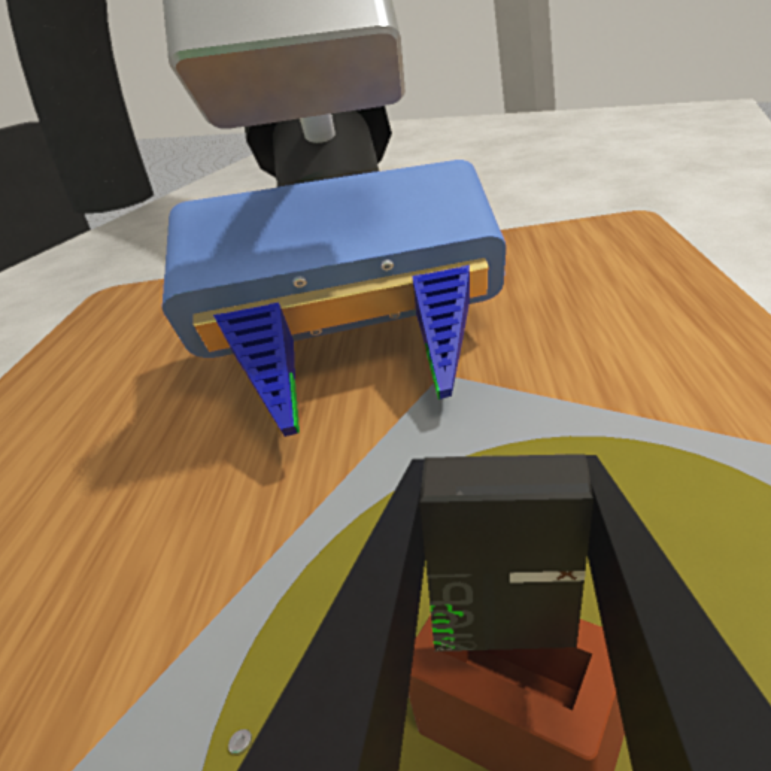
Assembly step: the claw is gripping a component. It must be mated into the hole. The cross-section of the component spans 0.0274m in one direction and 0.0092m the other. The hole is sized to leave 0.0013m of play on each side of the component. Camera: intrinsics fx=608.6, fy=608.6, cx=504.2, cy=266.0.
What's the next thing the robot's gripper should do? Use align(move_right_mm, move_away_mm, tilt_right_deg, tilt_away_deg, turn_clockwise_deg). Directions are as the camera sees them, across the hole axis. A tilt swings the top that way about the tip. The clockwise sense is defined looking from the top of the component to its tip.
align(1.2, 1.5, -5, 6, 28)

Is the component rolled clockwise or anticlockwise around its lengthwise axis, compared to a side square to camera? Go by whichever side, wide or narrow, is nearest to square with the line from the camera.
Anticlockwise
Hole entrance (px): [514, 652]
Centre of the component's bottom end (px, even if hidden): [505, 627]
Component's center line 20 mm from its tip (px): [505, 564]
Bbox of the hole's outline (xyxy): [439, 603, 592, 710]
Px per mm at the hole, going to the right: 4.8
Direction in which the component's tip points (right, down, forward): [0.00, 0.87, 0.50]
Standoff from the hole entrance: 10 mm
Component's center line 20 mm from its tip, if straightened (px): [494, 556]
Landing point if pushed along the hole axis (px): [510, 660]
